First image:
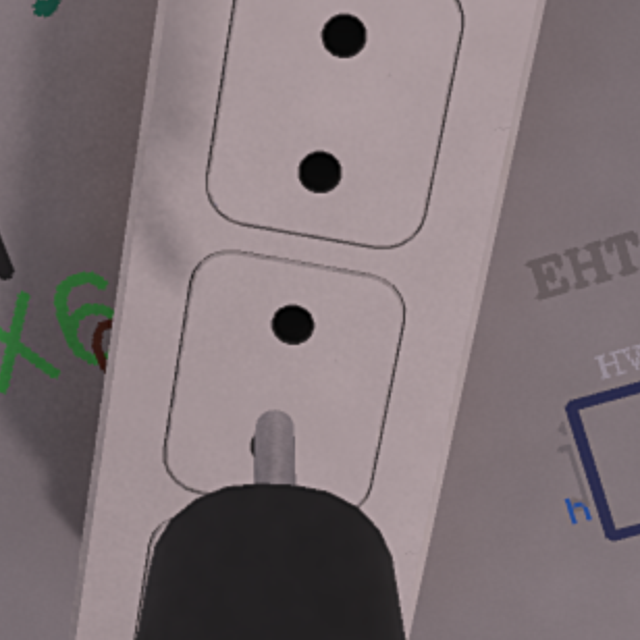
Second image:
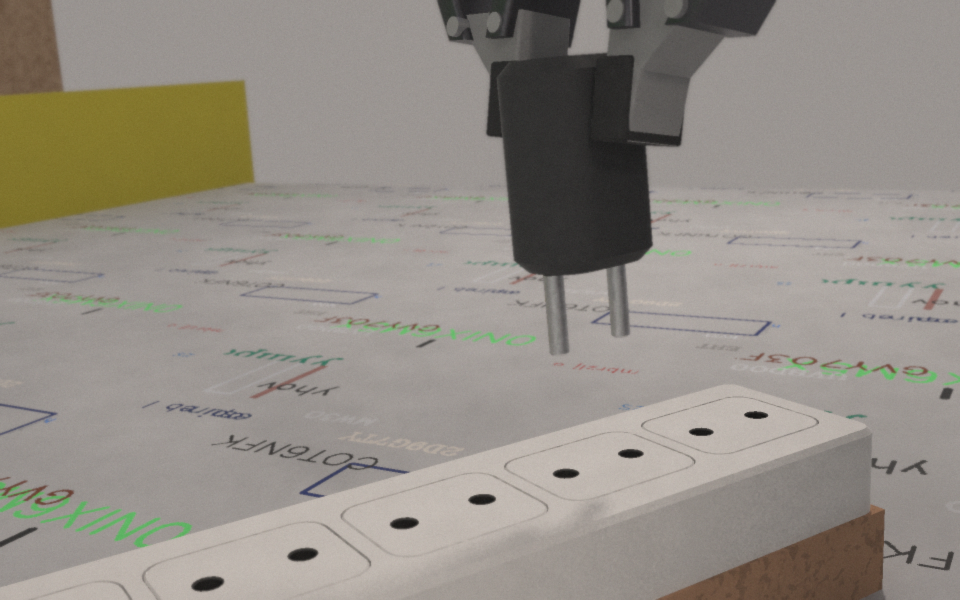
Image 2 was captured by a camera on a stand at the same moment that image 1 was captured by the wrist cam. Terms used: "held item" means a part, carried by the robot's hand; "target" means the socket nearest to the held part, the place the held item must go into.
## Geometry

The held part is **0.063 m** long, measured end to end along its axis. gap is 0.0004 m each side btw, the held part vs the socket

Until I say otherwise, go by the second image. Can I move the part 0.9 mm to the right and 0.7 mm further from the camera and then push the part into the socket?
Not yet. Tilt the part's back end 3° to the right, pivoting on its tip. Turn it 6° clockwise, as seen from its back end. Then make that move, and push it straight in.
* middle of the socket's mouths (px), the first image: [281, 386]
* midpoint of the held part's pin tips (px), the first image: [270, 501]
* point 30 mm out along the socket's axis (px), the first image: [267, 519]
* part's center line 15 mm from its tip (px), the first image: [268, 591]
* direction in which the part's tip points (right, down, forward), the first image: [0.00, -0.18, 0.98]
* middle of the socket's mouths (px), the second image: [599, 463]
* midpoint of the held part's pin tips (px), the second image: [591, 345]
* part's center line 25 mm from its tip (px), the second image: [582, 234]
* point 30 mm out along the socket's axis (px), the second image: [595, 337]
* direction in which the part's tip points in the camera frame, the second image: [0.10, 0.98, 0.18]
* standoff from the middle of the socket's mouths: 28.4 mm
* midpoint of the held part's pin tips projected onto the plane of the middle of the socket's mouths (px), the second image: [595, 464]
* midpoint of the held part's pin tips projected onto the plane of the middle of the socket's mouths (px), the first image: [283, 378]
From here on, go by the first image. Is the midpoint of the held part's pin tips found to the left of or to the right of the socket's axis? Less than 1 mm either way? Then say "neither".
neither
